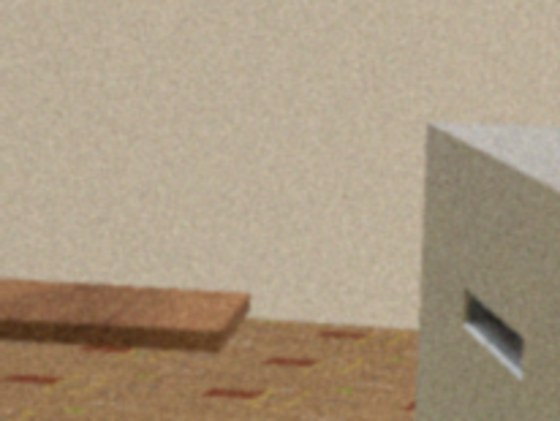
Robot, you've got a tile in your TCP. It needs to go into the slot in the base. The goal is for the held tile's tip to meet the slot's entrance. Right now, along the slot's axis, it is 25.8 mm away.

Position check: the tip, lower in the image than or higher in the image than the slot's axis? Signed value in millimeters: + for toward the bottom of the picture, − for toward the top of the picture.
-0.7
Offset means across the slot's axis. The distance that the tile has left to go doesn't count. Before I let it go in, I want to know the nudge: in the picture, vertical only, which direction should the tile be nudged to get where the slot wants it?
Down
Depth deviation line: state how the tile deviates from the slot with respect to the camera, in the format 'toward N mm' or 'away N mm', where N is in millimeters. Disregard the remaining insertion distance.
away 4.3 mm
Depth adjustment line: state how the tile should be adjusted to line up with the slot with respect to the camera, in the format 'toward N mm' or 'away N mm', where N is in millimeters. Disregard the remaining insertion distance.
toward 4.3 mm
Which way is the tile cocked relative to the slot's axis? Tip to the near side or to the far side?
near side
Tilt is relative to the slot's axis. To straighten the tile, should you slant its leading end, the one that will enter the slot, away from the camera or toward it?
away
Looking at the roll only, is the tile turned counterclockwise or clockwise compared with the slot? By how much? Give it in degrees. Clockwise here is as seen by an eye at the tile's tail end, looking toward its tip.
1 degree counterclockwise
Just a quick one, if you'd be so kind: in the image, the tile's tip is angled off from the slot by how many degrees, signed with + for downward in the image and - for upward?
+3°
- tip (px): [237, 321]
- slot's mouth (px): [491, 331]
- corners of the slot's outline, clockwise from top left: [465, 291], [522, 341], [520, 375], [463, 322]
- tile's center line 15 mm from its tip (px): [87, 312]
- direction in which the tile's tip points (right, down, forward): [0.98, 0.06, 0.17]
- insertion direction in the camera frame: [0.95, 0.02, 0.32]
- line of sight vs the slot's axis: 80 degrees
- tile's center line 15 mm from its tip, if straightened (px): [85, 319]
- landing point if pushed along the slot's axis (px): [484, 324]
